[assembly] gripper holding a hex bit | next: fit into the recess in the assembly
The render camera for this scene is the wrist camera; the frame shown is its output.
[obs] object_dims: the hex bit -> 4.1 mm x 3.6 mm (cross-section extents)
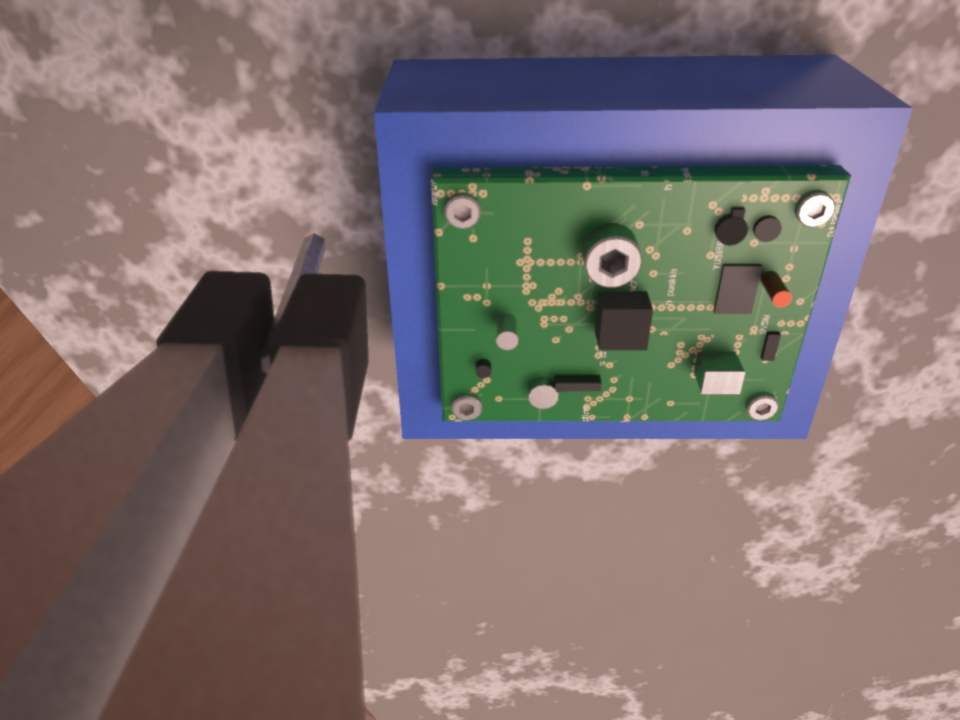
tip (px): (315,243)
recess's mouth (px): (613,263)
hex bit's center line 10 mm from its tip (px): (306,268)
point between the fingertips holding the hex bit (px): (288,320)
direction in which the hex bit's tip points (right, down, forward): [-0.03, -0.54, 0.84]
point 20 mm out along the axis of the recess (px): (631,324)
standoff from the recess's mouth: 1.2 mm
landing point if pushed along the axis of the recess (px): (316,240)

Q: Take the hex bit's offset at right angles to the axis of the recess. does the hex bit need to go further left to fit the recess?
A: no

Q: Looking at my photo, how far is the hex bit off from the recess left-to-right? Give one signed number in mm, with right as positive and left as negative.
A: -52.9 mm

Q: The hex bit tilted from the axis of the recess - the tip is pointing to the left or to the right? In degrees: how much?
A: left, 3°

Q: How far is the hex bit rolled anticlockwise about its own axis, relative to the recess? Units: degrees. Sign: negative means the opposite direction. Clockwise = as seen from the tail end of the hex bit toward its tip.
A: -3

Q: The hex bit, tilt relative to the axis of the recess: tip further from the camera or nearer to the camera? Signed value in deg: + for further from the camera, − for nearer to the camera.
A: 3

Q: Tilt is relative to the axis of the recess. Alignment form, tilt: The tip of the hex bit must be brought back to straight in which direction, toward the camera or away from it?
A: The tip must be brought back 3° toward the camera.

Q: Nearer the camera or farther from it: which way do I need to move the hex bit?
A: Farther from it.

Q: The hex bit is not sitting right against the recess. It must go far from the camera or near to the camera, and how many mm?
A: Far from the camera, by 2.0 mm.
